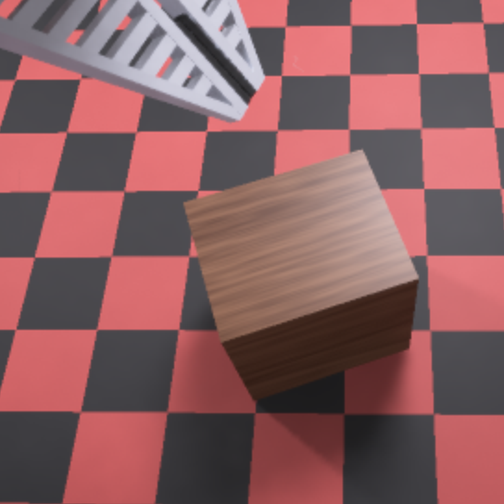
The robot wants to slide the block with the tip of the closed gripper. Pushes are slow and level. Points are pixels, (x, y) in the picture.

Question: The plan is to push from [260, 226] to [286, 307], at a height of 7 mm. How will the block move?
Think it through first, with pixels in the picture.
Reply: In the picture, it goes mostly down.
The center of mass is at [305, 281]. Projected to the push's height, it's at [310, 308].
The push's line passes left of the center of mass.
Pushing down, left of the center of mass, turns it counterclockwise.
Answer: It slides, and turns counterclockwise by about 25° (seen from above).
